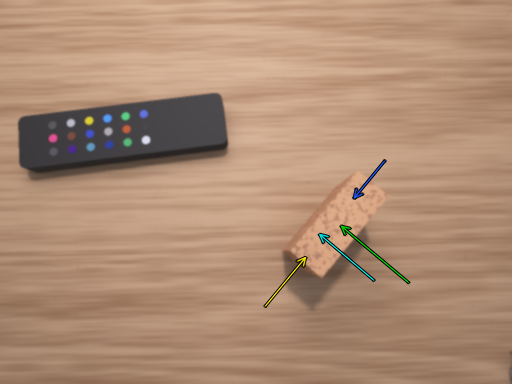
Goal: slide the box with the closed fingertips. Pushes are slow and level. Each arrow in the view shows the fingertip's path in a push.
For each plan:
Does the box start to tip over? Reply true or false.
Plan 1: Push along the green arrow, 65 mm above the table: true
